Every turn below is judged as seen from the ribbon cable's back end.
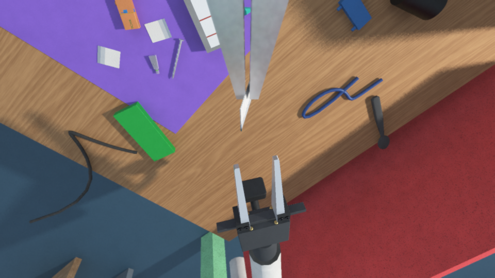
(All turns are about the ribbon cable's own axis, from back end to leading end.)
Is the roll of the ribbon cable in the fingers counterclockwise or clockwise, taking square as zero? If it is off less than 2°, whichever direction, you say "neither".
clockwise

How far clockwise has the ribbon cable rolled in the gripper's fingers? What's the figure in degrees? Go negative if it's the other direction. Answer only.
16
